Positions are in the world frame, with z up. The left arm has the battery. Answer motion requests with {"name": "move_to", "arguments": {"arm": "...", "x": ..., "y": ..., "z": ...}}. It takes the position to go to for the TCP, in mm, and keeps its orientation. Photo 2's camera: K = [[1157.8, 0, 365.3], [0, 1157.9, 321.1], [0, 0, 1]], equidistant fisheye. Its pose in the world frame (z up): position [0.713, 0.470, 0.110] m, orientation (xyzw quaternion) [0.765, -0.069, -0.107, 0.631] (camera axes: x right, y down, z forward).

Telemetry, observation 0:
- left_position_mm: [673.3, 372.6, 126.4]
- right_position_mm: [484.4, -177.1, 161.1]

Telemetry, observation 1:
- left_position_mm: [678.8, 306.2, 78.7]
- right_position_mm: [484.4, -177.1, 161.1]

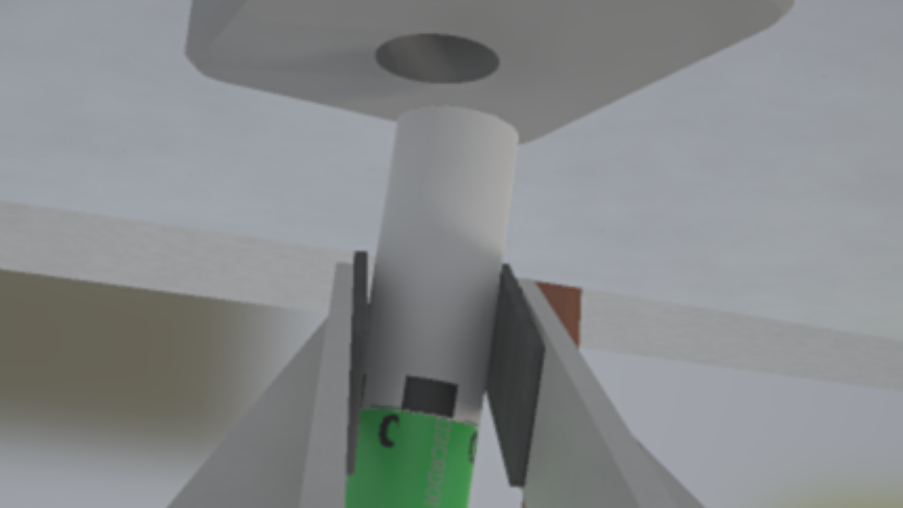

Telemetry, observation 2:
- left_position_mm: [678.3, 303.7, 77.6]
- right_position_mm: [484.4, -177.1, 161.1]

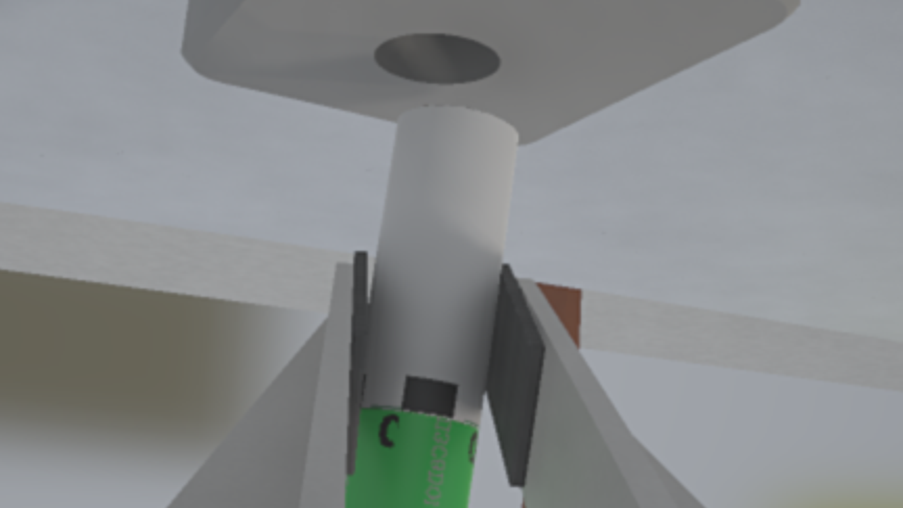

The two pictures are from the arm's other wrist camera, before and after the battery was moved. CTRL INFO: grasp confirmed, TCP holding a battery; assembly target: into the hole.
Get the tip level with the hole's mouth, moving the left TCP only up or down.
{"name": "move_to", "arguments": {"arm": "left", "x": 678.3, "y": 303.7, "z": 67.7}}
